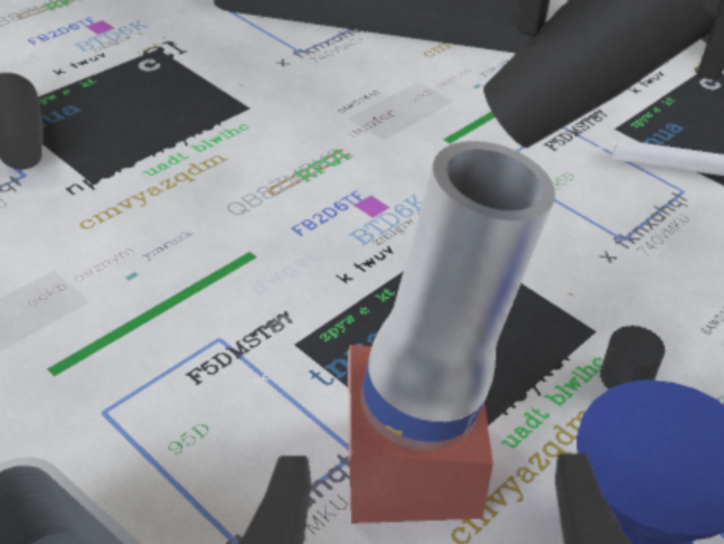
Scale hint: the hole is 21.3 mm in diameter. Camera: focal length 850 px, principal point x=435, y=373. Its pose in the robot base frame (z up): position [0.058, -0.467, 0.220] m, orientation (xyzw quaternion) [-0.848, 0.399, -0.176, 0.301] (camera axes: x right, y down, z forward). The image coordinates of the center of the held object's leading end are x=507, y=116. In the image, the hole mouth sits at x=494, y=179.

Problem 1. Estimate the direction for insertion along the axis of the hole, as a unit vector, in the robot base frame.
[-0.11, 0.12, -0.99]
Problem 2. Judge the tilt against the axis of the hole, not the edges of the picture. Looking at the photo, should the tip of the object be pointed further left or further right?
It should be pointed further right.
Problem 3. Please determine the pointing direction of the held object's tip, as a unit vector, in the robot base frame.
[-0.46, 0.53, -0.71]
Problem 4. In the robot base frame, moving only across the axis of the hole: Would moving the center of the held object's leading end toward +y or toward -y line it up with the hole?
-y
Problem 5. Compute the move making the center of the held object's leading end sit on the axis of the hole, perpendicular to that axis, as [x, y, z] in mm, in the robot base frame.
[-5.4, -4.4, 0.1]
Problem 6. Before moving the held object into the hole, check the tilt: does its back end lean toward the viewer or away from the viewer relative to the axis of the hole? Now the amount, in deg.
away, 10°
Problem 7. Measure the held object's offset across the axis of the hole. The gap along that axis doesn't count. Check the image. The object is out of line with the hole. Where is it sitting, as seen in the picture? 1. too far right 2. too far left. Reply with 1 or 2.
2
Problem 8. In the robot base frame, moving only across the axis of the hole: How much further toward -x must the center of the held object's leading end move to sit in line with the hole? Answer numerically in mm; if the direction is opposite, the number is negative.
+5.4
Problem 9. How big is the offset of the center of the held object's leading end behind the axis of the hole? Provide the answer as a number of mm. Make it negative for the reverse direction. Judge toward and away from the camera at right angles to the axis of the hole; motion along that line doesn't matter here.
+6.8
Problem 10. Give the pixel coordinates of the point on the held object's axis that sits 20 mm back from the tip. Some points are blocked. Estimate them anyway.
x=585, y=55
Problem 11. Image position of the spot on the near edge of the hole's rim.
x=485, y=206
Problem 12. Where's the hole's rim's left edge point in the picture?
x=448, y=163
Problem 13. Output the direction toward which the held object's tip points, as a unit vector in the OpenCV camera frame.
[-0.74, 0.46, 0.49]
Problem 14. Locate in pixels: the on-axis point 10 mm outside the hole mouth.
x=507, y=139
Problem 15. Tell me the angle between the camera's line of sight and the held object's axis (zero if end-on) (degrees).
74°
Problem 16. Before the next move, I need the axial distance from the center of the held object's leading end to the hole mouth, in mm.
11.2 mm
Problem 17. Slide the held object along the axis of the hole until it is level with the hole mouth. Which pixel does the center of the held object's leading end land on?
x=492, y=160
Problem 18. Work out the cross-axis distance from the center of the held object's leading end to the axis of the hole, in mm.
7.0 mm
